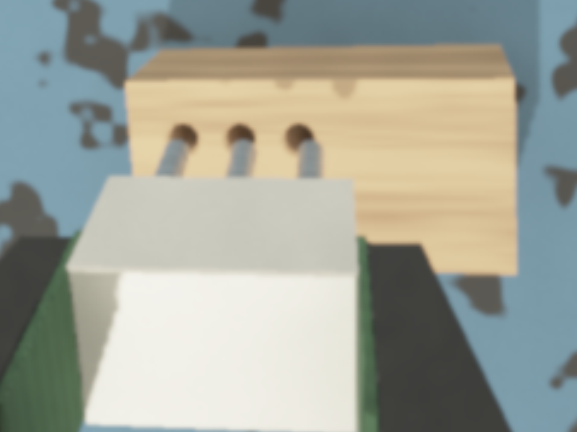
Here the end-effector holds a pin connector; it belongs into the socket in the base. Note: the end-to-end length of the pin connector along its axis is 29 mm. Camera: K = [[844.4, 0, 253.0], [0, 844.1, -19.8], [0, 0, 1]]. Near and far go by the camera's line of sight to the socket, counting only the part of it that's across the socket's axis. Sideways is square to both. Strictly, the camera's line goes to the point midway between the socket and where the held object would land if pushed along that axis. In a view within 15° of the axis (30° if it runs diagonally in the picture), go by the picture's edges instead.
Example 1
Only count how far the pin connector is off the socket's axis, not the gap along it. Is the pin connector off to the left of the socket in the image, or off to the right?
It's off to the right.
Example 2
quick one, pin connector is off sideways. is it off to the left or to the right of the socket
to the right
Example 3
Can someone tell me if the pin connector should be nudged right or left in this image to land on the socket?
It should be nudged left.
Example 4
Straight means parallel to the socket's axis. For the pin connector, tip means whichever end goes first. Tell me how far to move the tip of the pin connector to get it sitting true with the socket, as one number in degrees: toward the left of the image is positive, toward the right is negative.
-8°
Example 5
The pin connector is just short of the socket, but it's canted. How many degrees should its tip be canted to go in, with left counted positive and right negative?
-8°
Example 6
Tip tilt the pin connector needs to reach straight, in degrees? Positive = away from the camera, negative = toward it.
+5°
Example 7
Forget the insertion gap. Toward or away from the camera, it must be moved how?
Away from the camera
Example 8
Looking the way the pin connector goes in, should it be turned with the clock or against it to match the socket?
Against it
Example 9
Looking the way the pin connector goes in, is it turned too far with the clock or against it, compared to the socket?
With it
